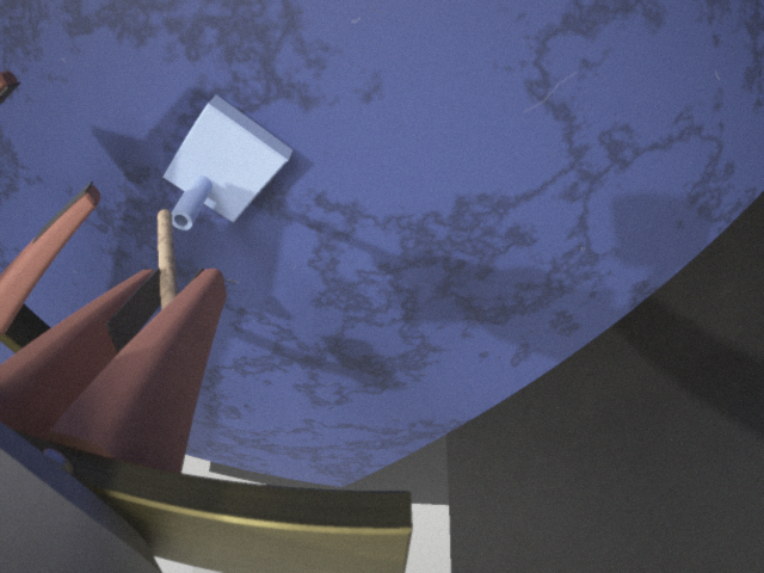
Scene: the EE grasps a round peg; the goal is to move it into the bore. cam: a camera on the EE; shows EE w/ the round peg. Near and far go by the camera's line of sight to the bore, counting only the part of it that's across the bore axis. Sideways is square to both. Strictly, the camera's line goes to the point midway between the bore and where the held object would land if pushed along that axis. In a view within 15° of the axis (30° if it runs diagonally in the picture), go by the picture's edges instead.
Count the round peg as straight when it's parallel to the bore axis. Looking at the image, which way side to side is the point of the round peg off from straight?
Left
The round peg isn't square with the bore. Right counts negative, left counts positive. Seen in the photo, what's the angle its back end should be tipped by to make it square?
18°
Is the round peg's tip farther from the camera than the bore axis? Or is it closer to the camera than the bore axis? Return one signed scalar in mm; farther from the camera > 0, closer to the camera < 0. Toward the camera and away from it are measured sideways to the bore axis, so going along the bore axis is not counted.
-4
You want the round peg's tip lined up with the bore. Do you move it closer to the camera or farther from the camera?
Farther
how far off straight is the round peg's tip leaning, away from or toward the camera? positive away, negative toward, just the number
+20°
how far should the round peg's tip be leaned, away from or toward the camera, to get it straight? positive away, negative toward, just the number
-20°
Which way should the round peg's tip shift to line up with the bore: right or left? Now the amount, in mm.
7 mm right
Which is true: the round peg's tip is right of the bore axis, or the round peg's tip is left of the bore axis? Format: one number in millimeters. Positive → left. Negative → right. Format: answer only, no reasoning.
7
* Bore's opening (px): (181, 220)
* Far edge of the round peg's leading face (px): (162, 221)
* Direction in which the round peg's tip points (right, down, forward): [-0.43, -0.67, 0.60]
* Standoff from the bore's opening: 6 mm
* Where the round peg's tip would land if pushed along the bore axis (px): (171, 206)
